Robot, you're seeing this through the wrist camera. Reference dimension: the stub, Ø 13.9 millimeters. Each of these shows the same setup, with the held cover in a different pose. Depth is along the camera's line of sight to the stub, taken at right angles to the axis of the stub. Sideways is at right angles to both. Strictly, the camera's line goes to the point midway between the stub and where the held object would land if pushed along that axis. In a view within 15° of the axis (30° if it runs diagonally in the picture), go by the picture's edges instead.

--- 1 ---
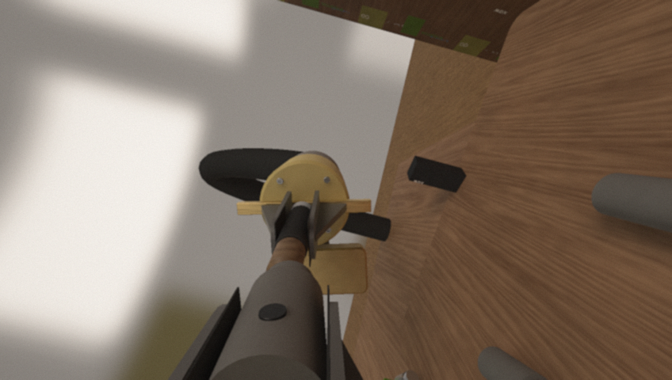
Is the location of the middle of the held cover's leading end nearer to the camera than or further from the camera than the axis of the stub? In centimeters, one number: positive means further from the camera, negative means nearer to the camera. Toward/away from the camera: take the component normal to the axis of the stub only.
-0.1

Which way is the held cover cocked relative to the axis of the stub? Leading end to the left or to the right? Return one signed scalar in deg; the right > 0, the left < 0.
-2

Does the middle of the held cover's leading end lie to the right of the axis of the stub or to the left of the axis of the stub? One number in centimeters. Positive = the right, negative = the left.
0.3
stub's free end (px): (283, 275)

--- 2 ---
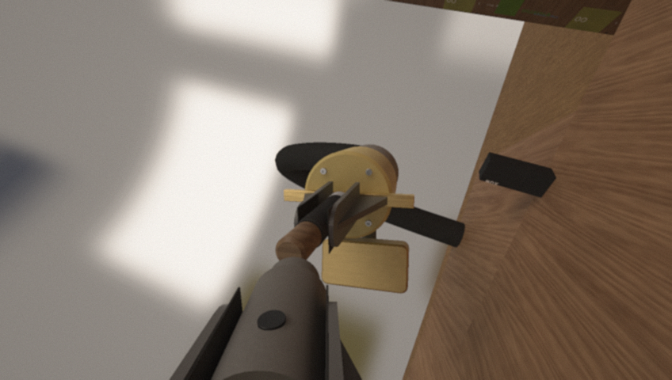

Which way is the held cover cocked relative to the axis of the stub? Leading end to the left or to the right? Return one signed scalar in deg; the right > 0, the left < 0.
-13

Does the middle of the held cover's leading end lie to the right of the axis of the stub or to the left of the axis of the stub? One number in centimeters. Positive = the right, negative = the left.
0.8
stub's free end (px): (289, 254)

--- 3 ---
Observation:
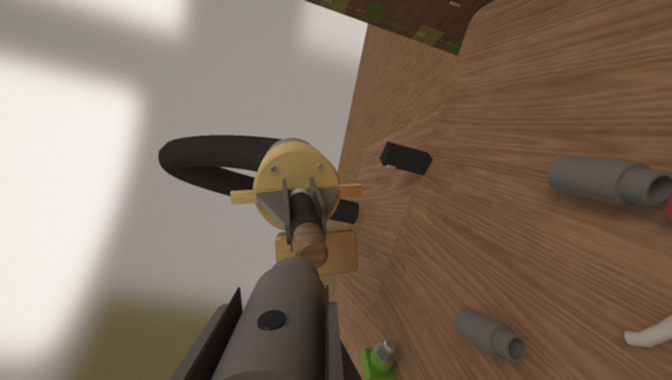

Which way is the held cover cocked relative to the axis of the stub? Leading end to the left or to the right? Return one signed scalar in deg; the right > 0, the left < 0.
9

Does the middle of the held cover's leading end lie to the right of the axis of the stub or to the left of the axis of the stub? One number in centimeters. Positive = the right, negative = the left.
-0.8
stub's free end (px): (312, 256)

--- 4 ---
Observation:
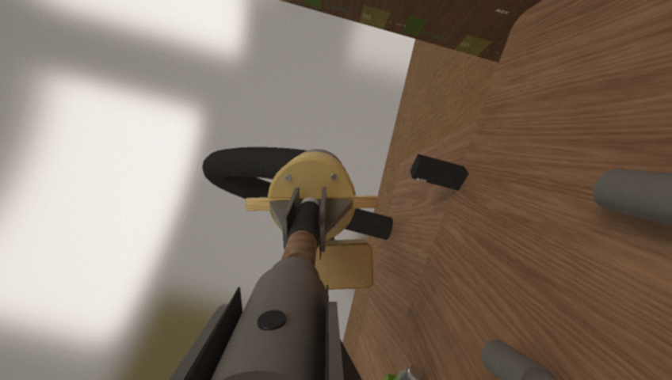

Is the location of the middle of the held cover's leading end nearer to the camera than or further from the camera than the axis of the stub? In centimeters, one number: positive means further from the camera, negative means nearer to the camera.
0.0

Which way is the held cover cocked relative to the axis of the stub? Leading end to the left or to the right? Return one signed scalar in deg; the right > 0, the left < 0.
0

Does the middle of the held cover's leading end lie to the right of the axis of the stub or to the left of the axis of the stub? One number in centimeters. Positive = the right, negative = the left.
0.0
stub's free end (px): (297, 265)

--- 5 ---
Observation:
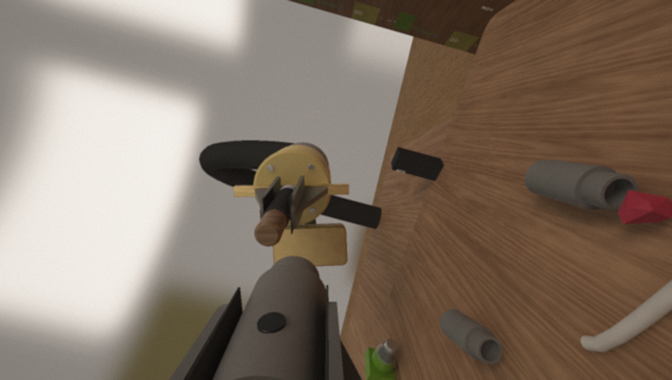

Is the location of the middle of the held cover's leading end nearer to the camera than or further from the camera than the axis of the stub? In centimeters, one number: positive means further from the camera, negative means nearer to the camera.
-0.7

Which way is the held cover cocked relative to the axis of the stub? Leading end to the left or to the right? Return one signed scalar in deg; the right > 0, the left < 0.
0

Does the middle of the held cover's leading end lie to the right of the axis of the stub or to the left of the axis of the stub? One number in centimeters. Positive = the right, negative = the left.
1.7
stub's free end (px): (267, 235)

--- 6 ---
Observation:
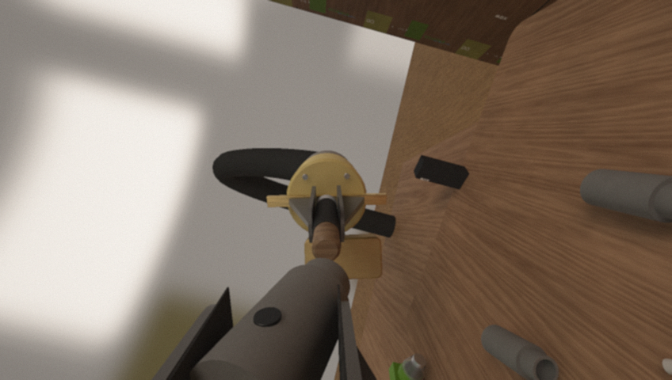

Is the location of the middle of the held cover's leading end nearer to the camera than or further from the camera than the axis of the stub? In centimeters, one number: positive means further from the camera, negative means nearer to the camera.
-0.3

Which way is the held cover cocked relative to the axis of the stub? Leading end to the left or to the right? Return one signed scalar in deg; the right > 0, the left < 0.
20

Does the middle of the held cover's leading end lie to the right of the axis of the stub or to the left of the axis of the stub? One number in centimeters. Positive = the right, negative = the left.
0.0
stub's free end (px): (326, 250)

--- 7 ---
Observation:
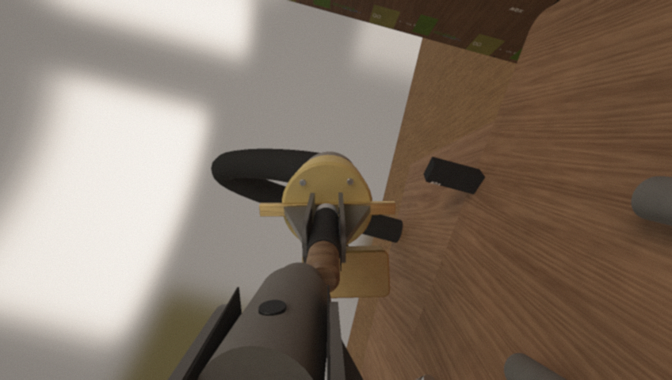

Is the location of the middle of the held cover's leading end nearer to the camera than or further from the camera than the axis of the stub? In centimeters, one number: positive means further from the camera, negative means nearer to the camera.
0.1

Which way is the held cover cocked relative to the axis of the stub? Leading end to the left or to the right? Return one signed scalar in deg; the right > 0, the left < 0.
3

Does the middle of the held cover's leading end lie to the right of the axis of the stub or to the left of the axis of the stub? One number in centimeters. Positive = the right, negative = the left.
-0.8
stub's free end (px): (321, 280)
